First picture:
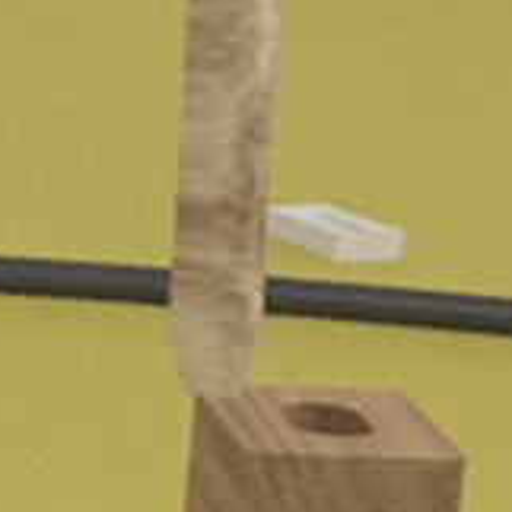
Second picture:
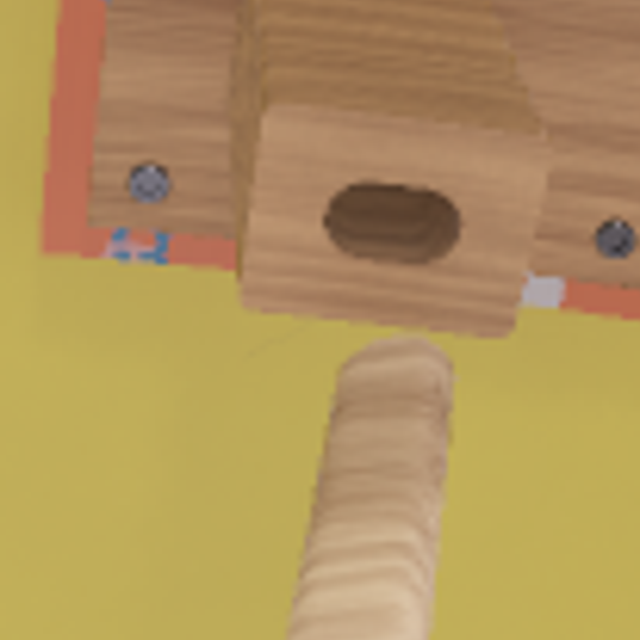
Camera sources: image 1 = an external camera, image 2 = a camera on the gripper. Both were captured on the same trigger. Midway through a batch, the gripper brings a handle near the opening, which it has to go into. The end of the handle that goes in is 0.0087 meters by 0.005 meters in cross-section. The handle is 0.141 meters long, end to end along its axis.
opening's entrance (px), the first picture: (327, 419)
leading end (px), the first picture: (210, 394)
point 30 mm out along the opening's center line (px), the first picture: (367, 34)
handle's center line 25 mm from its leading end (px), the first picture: (229, 65)
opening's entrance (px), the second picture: (393, 223)
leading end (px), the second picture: (399, 353)
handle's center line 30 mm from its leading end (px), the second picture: (369, 554)
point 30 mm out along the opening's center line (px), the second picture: (433, 413)
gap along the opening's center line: 2.2 mm
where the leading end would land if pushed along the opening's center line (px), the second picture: (397, 341)
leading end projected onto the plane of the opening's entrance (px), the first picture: (207, 421)
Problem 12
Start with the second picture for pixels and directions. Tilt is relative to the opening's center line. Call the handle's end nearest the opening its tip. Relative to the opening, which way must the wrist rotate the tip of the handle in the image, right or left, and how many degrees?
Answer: Left, 8 degrees
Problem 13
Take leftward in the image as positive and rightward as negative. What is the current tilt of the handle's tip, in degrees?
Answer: -8°
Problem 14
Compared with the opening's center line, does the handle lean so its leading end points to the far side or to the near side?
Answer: far side
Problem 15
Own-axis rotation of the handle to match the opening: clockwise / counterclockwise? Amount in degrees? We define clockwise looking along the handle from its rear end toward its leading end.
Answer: clockwise, 21°
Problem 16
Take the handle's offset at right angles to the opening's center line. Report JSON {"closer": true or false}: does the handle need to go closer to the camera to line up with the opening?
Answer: {"closer": true}
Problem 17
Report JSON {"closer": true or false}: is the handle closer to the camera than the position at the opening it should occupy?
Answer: {"closer": false}
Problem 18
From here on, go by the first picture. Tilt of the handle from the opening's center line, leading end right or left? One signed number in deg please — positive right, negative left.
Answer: 2
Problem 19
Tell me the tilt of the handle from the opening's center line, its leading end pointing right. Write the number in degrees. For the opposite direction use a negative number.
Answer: 2
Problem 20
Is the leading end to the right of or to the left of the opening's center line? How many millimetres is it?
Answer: left, 9.2 mm
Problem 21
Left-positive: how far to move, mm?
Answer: -9.2 mm
